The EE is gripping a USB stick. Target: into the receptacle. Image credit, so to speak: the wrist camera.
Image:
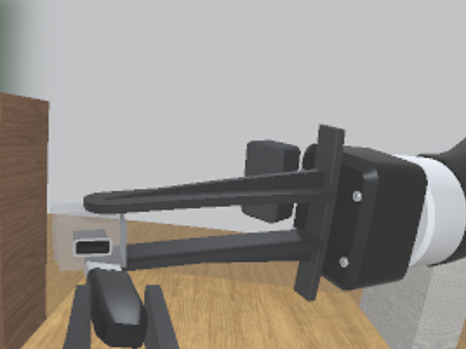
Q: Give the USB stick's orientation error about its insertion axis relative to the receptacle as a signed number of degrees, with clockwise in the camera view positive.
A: 11°

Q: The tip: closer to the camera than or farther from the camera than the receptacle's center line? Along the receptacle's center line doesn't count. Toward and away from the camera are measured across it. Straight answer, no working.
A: farther

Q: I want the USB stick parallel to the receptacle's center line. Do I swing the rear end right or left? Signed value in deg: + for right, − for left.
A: -1

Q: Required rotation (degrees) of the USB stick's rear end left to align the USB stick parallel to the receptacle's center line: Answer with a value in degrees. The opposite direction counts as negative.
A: 1

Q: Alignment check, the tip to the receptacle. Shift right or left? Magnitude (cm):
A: 0.09 cm left

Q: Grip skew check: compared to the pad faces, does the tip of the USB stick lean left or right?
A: left

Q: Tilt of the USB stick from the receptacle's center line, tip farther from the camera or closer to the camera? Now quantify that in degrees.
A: 2° farther
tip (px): (101, 268)
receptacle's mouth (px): (92, 247)
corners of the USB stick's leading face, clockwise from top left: (86, 260), (119, 264), (117, 276), (83, 272)
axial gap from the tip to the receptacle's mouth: 1.35 cm
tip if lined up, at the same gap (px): (97, 262)
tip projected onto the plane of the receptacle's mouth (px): (97, 253)
